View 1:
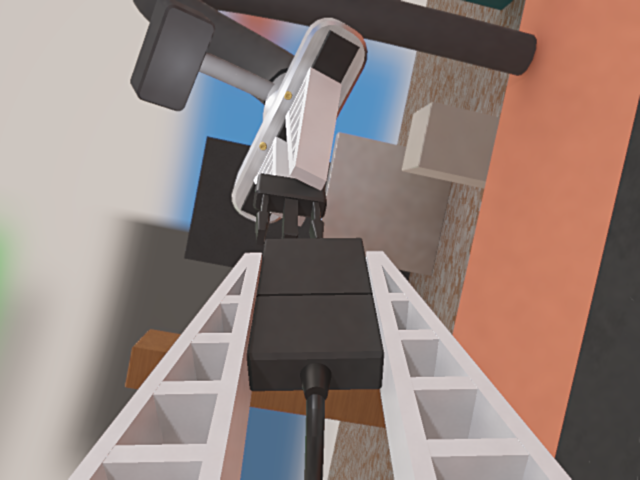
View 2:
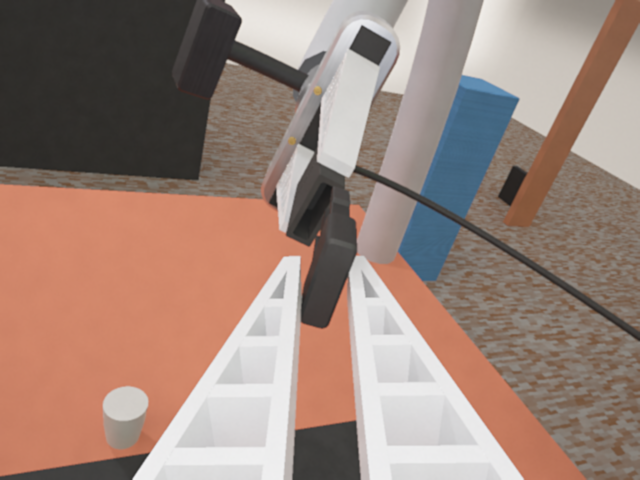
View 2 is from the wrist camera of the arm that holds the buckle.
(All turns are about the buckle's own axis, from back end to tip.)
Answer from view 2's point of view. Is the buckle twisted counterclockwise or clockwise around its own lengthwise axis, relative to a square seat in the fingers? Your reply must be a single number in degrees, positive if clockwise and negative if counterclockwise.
17.9

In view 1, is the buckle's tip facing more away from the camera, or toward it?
Toward
